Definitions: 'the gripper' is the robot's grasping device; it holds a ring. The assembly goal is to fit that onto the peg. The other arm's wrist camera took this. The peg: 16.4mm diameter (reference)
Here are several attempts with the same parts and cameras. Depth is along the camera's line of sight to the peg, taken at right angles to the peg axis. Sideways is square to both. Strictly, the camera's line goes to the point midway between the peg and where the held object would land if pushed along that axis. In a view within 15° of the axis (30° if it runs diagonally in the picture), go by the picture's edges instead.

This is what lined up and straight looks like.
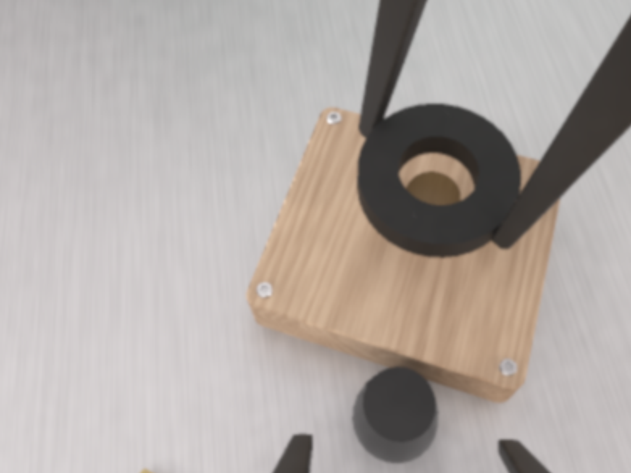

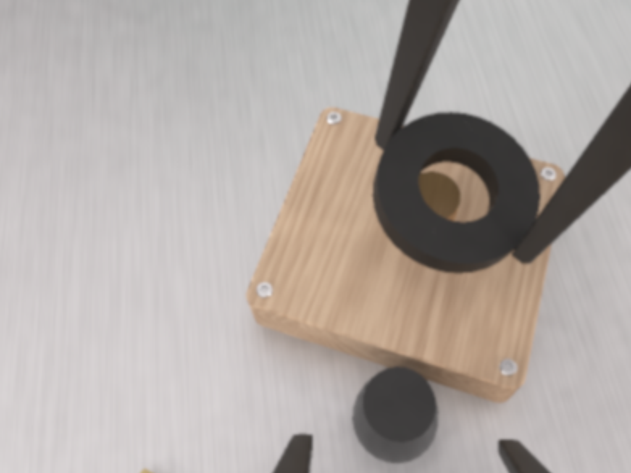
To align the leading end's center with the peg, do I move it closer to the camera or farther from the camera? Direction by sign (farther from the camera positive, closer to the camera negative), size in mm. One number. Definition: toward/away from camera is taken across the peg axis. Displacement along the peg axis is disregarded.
2.6
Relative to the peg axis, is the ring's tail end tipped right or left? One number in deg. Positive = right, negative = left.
7.0
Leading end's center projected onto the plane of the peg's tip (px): (448, 207)

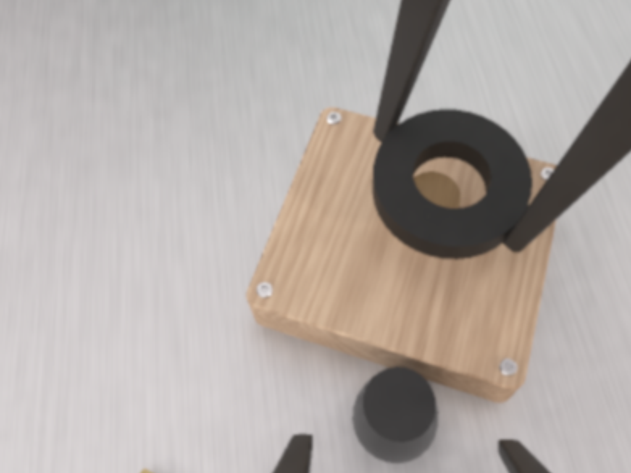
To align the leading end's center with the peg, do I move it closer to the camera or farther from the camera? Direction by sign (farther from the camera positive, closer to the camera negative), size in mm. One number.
-3.0
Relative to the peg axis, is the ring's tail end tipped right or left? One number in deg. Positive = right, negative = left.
0.0
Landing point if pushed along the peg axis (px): (447, 189)

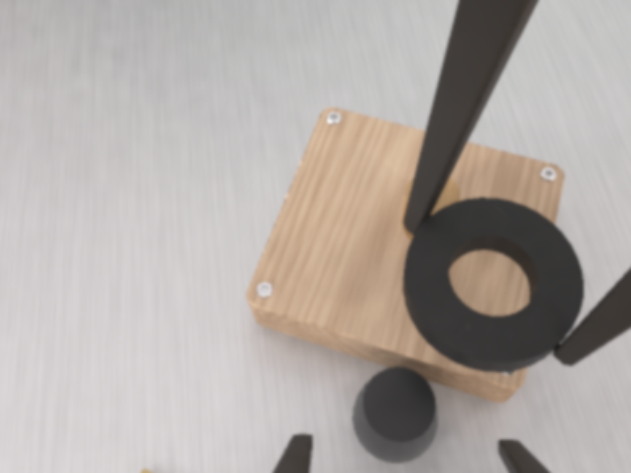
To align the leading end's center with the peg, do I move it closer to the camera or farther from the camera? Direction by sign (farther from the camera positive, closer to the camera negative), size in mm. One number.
24.2
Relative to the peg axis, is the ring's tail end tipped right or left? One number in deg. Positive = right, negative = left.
-1.6
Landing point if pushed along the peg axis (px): (484, 294)

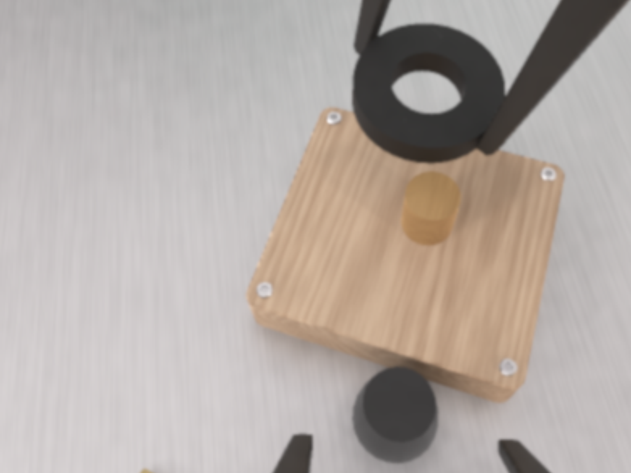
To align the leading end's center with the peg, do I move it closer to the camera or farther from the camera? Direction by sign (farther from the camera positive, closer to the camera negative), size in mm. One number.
-28.3
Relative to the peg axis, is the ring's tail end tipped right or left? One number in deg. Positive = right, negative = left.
2.1
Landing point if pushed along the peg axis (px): (422, 113)

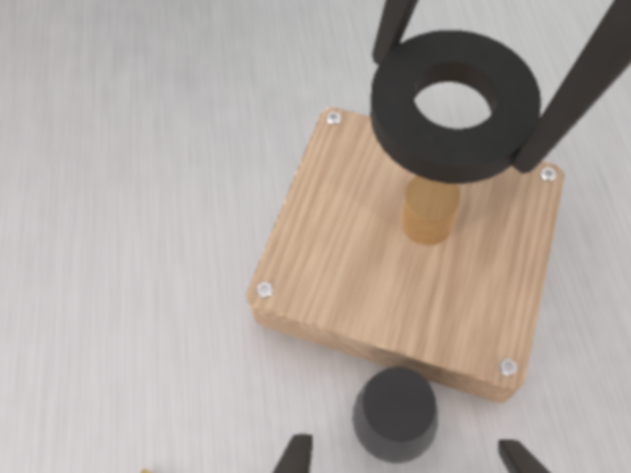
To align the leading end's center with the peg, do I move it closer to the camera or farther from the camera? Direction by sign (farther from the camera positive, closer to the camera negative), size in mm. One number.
-14.6
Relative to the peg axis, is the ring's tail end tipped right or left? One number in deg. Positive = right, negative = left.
0.0
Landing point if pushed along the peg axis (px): (441, 154)

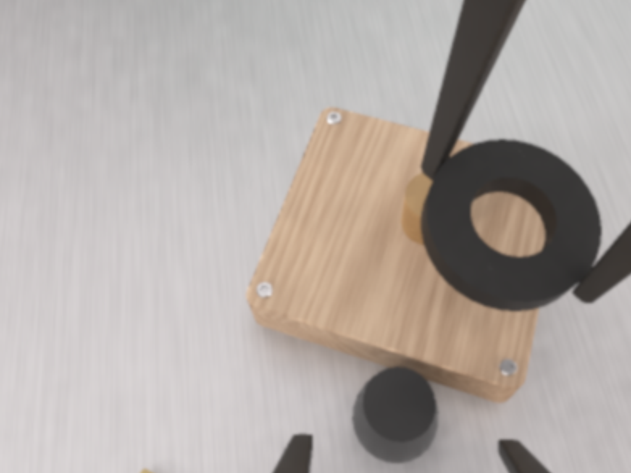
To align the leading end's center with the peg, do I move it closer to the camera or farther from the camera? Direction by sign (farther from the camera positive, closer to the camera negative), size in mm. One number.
9.3
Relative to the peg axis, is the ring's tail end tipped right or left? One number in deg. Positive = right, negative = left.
4.9
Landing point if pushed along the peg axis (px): (496, 246)

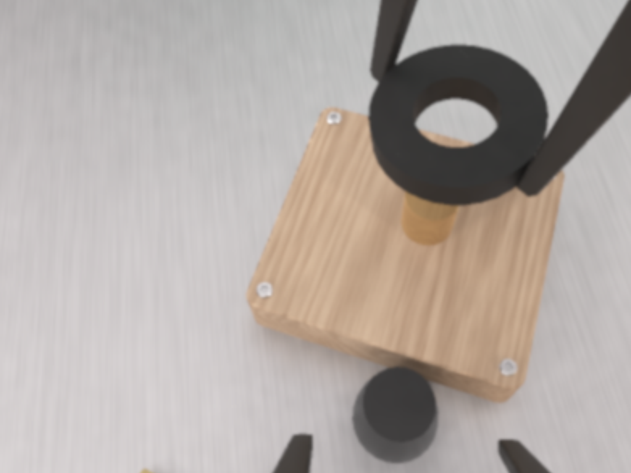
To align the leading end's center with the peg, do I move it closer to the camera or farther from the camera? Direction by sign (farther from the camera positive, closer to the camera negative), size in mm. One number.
-6.1
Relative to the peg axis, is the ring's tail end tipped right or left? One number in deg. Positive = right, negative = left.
-6.2
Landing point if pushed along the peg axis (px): (443, 179)
